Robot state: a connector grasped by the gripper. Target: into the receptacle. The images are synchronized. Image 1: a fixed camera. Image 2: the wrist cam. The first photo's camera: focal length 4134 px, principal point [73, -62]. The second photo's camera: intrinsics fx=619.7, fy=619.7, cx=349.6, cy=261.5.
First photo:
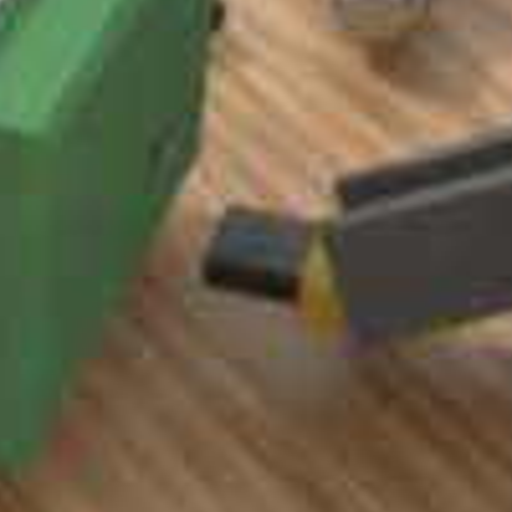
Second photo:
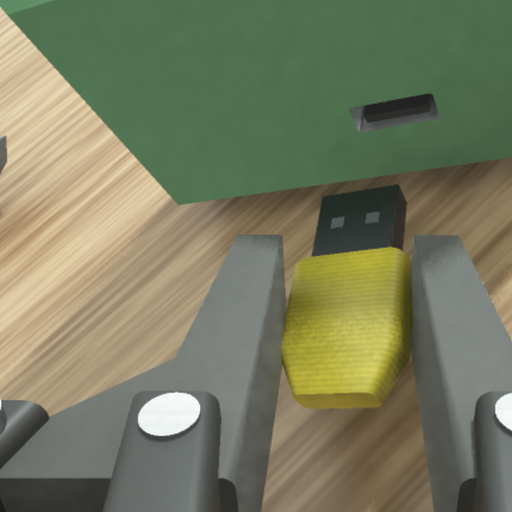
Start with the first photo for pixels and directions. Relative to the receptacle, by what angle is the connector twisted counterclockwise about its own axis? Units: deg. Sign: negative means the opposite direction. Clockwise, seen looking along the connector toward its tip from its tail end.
1

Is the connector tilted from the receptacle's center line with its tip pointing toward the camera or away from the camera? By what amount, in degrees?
0°

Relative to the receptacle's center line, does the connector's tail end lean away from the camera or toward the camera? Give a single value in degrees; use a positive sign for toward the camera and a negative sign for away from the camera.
0

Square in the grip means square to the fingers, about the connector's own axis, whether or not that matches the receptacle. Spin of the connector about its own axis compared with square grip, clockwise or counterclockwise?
Counterclockwise

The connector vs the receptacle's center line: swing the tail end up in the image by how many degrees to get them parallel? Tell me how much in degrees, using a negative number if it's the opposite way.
-1

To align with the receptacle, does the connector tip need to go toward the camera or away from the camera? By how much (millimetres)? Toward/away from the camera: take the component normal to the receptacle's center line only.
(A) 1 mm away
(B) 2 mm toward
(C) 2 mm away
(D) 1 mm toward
A

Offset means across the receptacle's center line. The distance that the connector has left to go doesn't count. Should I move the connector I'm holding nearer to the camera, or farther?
I should move it farther.
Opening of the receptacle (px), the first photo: [160, 151]
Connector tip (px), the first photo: [214, 244]
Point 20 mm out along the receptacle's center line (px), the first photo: [322, 186]
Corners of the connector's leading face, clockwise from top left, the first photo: [229, 201], [226, 232], [200, 287], [202, 256]
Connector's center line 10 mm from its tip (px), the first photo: [296, 261]
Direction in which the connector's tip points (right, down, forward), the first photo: [-0.96, -0.18, 0.23]
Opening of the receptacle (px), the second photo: [394, 113]
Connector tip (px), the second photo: [364, 199]
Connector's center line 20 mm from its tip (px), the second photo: [348, 316]
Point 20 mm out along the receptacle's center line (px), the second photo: [379, 224]
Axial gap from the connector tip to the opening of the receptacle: 9 mm
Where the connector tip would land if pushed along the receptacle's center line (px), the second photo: [371, 154]
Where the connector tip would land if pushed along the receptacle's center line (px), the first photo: [142, 227]
